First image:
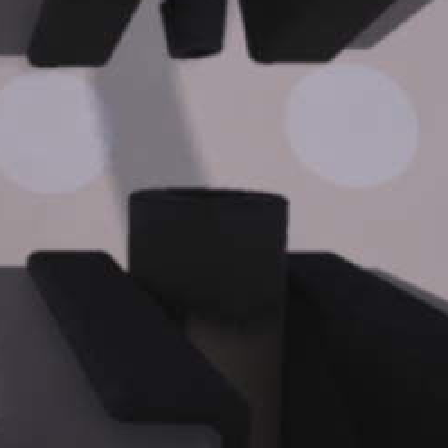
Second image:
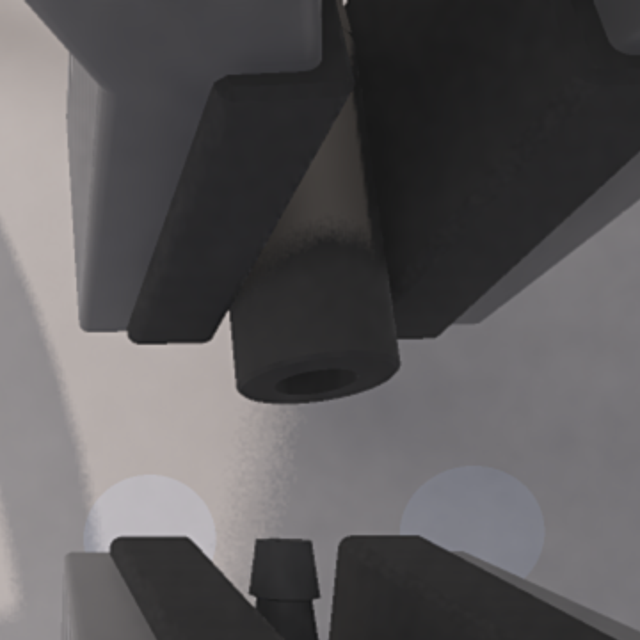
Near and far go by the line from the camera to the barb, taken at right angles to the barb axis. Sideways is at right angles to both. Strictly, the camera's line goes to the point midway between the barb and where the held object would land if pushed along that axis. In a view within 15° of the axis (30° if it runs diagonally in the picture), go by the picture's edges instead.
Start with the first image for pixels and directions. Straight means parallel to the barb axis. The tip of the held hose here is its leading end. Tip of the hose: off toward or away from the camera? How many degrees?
Toward, 12°
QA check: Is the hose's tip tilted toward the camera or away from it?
The tip is tilted 12° toward the camera.
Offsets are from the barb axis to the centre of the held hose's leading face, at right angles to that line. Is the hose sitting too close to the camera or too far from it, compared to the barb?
Too close
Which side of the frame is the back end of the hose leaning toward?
Left
